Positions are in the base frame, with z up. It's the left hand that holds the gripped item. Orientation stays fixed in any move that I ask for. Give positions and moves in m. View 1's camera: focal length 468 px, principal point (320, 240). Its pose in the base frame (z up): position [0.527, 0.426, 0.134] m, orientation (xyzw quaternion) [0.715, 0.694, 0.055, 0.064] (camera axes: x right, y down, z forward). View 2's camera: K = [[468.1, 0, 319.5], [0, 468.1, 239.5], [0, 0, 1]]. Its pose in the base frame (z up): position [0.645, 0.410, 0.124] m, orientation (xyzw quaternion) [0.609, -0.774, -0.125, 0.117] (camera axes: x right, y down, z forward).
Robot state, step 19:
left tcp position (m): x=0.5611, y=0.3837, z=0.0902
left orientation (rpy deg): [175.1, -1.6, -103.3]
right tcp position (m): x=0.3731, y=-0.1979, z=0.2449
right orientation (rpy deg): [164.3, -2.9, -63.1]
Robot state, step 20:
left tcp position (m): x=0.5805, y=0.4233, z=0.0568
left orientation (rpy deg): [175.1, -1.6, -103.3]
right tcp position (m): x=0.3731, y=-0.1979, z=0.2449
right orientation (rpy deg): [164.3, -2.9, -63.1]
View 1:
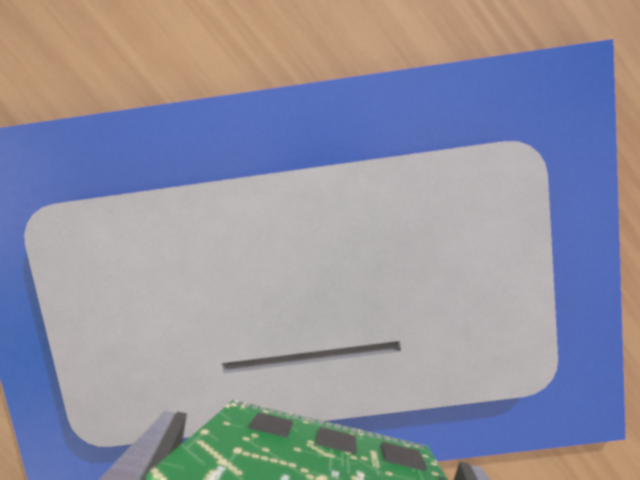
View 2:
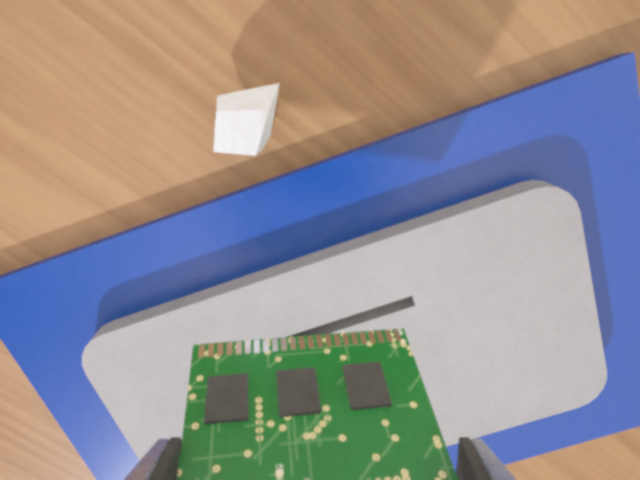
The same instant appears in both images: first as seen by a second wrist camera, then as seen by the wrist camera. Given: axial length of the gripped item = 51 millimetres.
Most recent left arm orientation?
[175.1, -1.6, -103.3]
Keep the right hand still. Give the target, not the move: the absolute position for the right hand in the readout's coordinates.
x=0.3731, y=-0.1979, z=0.2449
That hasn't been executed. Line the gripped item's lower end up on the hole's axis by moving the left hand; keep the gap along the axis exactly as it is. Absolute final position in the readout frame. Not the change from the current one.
x=0.5708, y=0.4189, z=0.0568
